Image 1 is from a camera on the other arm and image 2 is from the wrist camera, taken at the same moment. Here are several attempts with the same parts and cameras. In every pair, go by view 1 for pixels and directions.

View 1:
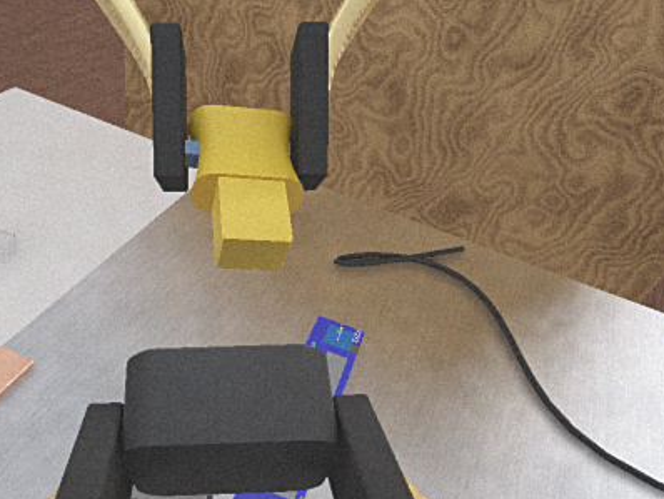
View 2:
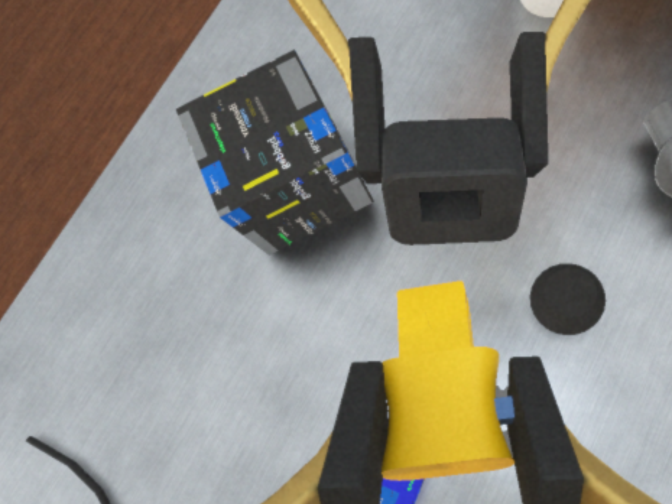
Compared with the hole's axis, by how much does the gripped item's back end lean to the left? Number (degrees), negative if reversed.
1
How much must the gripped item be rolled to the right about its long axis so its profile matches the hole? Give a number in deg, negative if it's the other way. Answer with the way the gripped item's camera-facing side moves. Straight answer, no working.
-9
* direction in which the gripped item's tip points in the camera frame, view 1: [0.06, 0.88, -0.48]

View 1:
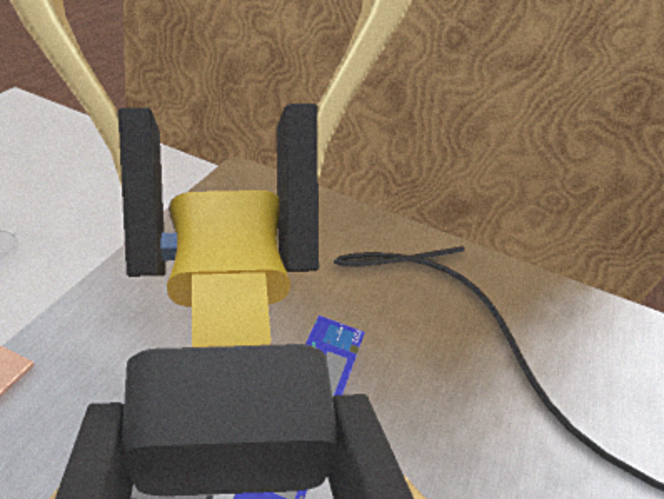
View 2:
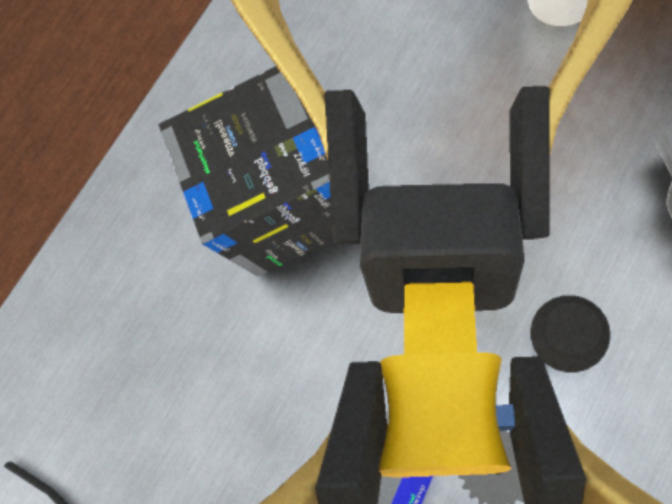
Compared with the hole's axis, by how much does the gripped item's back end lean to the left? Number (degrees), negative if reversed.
0
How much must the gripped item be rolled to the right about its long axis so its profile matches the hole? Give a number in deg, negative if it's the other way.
0
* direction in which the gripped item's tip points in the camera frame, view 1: [0.04, 0.86, -0.50]

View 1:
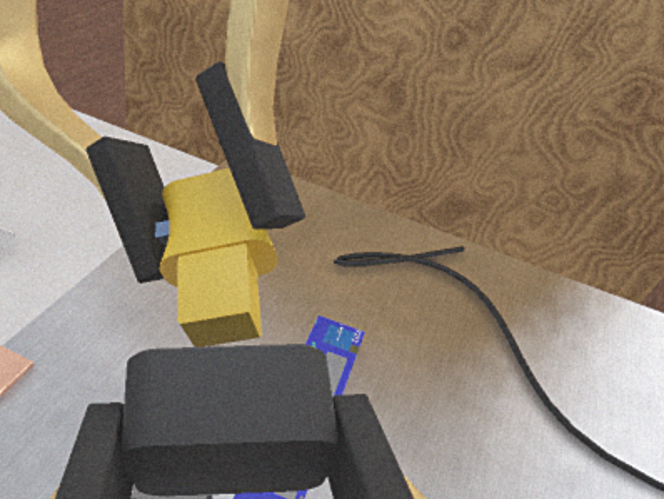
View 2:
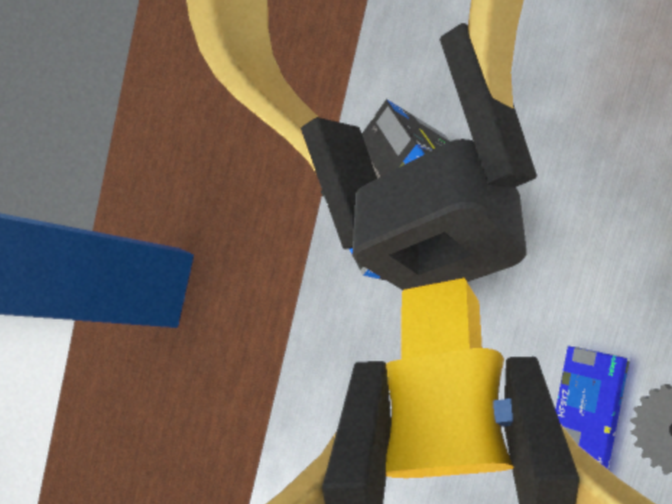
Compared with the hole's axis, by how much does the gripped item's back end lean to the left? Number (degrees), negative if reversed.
0
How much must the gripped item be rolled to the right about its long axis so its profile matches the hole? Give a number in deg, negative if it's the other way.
15
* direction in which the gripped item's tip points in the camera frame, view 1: [0.04, 0.86, -0.50]

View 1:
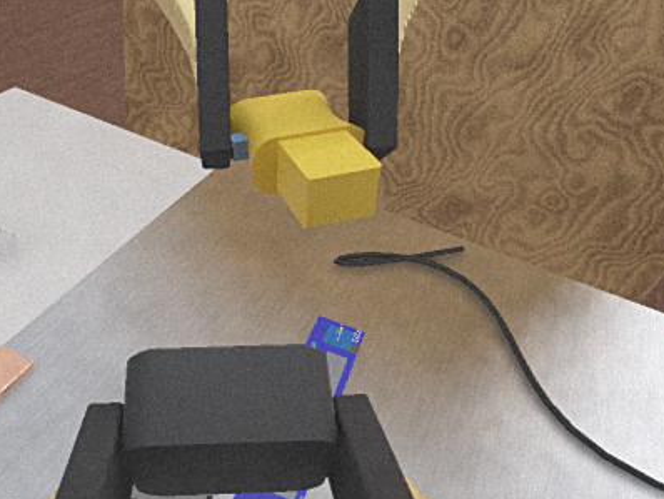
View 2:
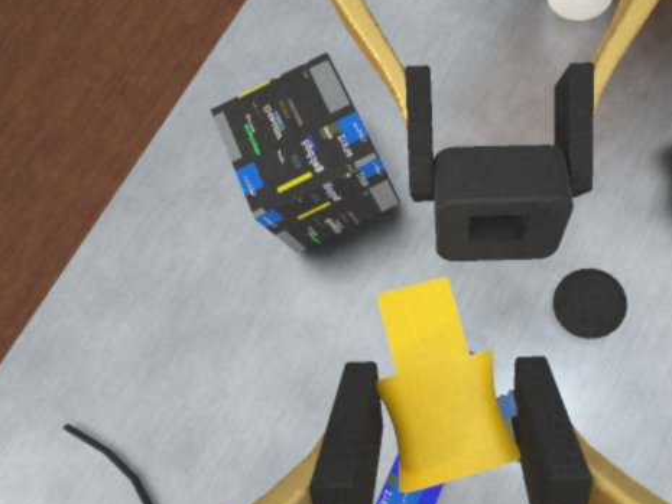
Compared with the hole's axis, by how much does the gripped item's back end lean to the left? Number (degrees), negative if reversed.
16
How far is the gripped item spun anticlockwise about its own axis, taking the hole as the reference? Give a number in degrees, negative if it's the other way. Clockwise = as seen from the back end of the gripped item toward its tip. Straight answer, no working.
0
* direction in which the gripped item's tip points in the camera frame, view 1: [0.27, 0.66, -0.71]

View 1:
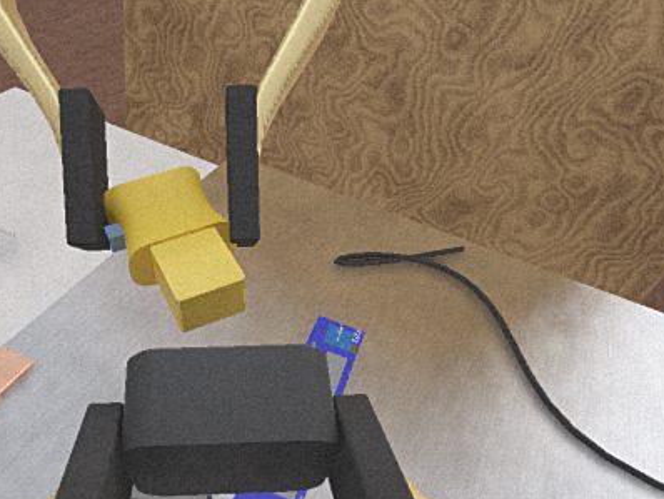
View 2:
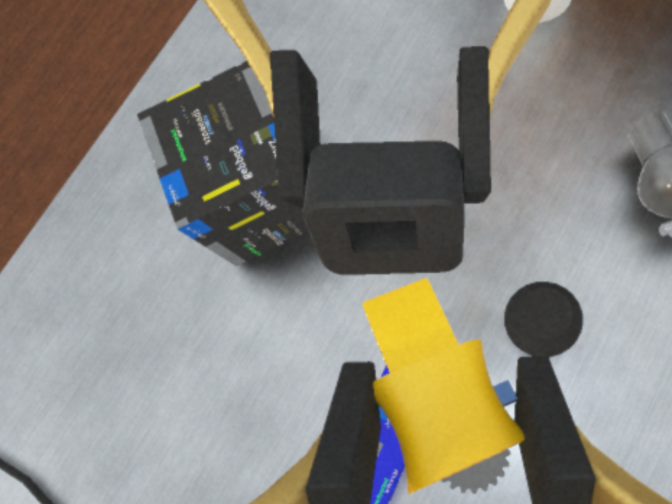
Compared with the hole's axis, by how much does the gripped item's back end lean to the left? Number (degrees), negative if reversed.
22
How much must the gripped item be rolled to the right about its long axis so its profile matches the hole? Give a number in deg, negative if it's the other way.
0
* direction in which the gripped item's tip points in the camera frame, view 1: [0.41, 0.73, -0.55]

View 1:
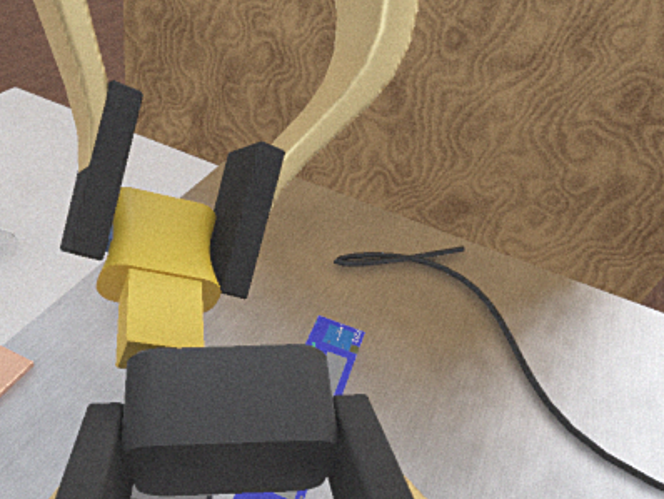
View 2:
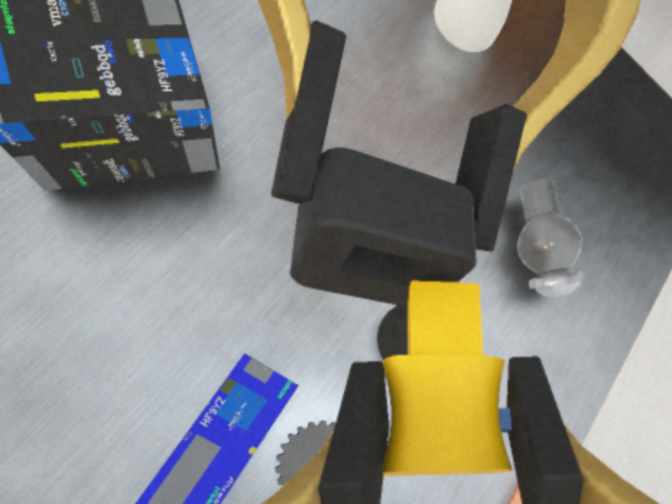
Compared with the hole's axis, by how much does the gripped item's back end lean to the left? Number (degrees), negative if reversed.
1
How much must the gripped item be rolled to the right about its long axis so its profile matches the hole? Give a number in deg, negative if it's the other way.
-20
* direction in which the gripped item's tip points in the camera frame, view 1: [0.06, 0.84, -0.54]
